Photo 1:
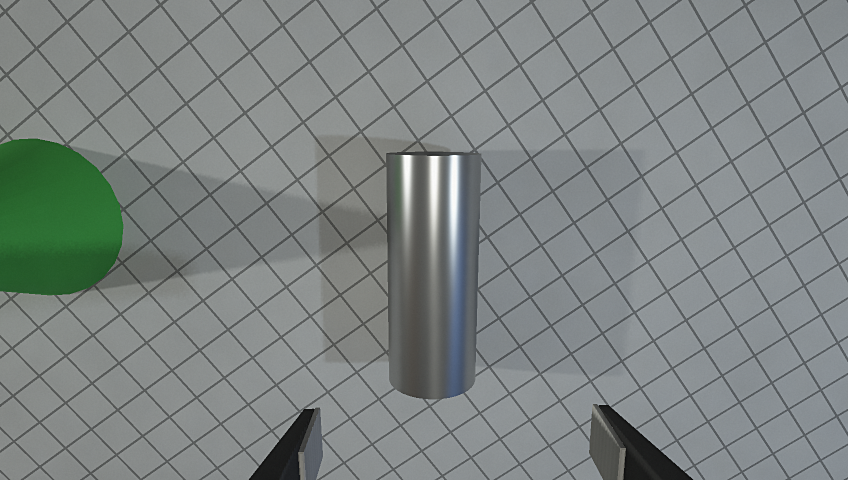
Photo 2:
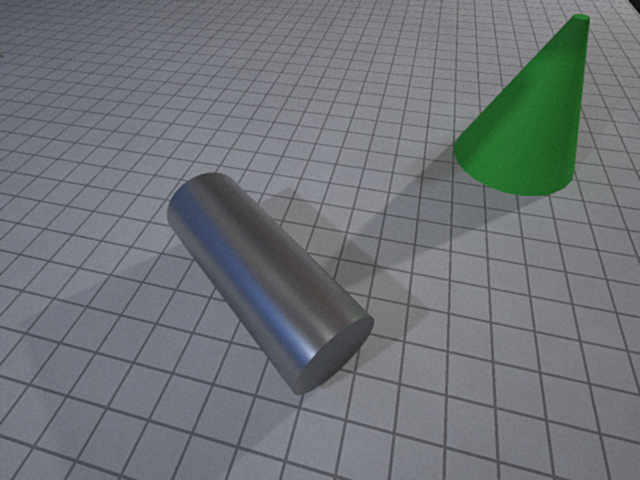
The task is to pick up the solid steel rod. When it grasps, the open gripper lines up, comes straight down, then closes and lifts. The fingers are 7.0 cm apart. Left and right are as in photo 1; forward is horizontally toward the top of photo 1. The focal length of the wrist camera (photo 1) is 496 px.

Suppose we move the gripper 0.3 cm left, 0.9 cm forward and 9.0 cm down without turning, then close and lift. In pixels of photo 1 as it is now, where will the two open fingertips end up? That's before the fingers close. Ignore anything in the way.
(354, 290) and (516, 288)

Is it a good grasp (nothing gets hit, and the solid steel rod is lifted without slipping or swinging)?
No
